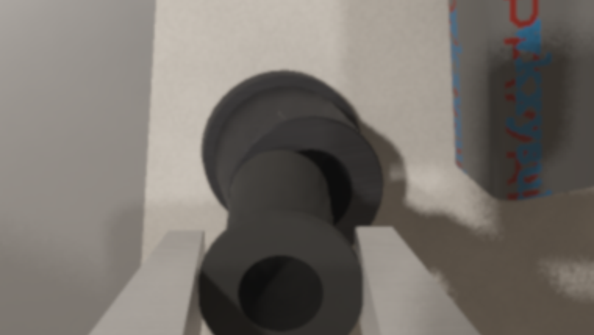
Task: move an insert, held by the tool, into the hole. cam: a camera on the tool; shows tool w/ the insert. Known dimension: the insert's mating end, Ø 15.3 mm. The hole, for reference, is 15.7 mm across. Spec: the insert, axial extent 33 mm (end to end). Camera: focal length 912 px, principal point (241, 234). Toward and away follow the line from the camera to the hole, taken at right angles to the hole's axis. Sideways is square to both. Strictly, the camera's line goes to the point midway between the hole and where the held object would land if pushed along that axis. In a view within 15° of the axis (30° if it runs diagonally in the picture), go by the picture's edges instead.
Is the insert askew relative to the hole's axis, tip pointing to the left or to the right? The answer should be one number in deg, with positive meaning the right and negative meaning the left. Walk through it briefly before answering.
Tip at (279, 196)
30 mm back along its center line: (280, 283)
If it were straight, that would be at (322, 279)
The difference has a component of 38.5 px to the left
At about 7.97 px/mm, that's 38.5 / 7.97 = 4.8 mm
Its rear end leans asin(4.8 / 30) = 9° that way, so its tip points to the right
=> 9
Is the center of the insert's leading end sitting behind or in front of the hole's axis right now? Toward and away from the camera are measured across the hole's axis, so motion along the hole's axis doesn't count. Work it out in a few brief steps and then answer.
Tip at (279, 196), hole at (307, 193)
Gap along the axis ≈ 10.0 mm
Pushed straight in, it lands at (268, 176)
Its miss has a component of 35.0 px toward the viewer
Scale that way ≈ 5.54 px/mm
Offset = 35.0 / 5.54 = 6.3 mm
=> In front
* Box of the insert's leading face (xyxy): [230, 150, 328, 241]
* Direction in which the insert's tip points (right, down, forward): [0.03, -0.40, 0.92]
